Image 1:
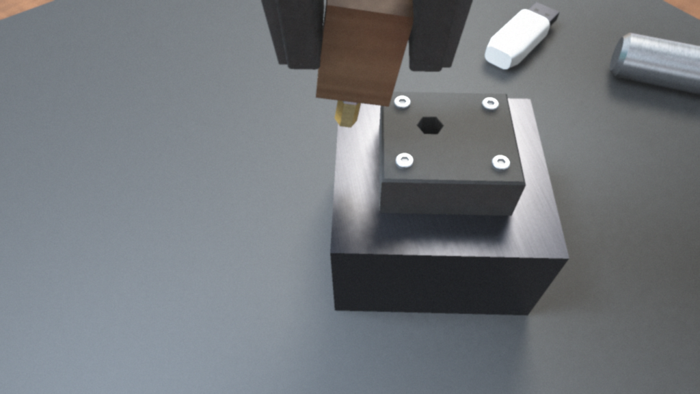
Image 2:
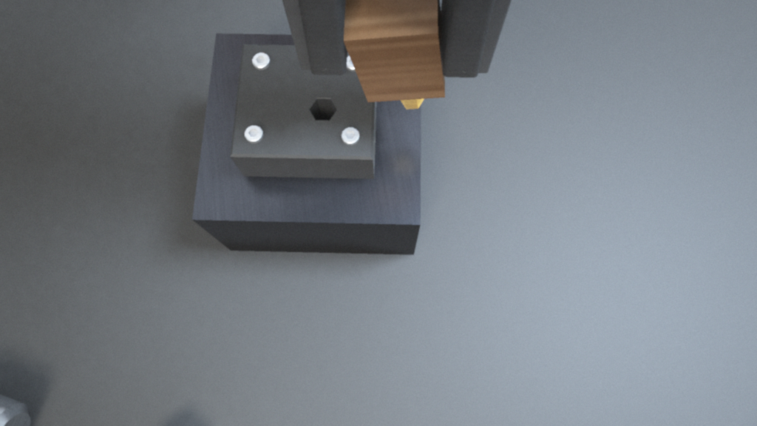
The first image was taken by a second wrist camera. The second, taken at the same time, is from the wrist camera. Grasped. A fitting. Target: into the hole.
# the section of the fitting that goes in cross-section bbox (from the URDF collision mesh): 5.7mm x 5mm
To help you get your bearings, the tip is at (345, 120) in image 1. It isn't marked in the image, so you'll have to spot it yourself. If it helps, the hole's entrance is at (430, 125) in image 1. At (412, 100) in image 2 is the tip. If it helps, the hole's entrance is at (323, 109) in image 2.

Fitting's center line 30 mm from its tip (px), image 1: (366, 16)
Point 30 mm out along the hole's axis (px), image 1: (448, 25)
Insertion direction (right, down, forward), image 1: [0.00, 0.57, 0.82]
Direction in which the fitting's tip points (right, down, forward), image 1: [-0.15, 0.58, 0.80]
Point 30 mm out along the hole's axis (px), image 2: (305, 35)
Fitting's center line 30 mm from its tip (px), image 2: (394, 24)
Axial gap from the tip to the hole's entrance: 3 mm
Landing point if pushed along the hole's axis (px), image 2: (411, 105)
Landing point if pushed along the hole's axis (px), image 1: (345, 127)
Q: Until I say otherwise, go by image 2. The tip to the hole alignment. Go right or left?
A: Left
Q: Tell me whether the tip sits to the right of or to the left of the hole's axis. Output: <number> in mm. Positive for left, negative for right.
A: -22
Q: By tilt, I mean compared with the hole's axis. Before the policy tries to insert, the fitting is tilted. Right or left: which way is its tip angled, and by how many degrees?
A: Right, 9 degrees
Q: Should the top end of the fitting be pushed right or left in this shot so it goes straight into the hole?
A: Right.
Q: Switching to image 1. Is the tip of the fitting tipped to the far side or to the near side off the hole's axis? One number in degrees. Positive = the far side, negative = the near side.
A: -1
